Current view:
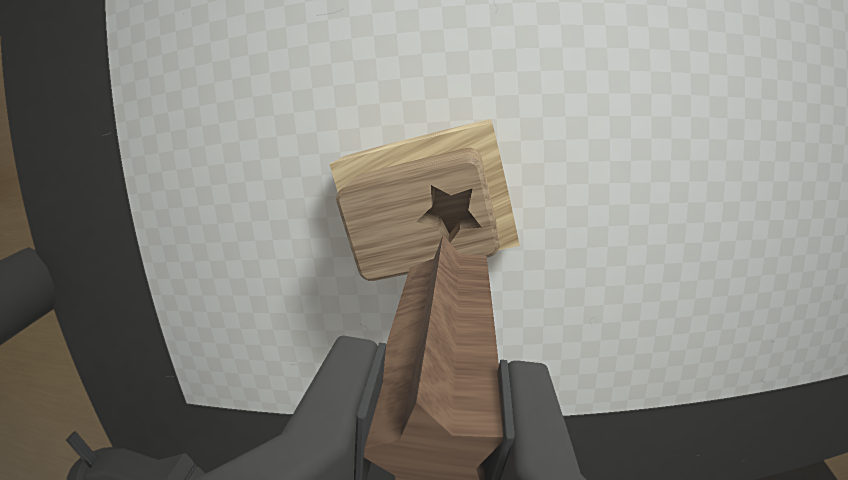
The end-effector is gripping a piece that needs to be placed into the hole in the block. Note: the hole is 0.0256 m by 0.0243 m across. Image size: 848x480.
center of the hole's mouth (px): (449,214)
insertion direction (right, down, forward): [0.10, -0.31, 0.94]

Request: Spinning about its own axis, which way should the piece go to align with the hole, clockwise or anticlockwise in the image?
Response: It should go anticlockwise.

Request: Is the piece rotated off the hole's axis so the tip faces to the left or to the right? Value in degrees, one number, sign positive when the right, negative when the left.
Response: -1
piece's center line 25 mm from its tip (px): (447,307)

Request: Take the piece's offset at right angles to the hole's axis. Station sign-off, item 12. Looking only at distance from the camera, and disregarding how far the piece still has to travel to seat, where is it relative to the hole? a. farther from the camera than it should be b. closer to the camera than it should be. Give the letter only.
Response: a

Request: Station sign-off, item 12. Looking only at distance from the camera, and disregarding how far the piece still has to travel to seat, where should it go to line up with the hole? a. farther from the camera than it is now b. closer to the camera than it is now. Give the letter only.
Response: b

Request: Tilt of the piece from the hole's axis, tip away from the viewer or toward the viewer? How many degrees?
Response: away, 1°

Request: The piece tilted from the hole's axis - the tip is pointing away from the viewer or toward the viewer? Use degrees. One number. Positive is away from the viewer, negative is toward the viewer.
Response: 1
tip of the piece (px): (450,273)

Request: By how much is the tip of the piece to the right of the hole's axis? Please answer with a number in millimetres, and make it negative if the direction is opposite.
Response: 3.5

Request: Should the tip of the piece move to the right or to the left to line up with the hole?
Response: left
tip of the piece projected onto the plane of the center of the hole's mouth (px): (454,238)
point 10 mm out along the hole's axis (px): (448,221)
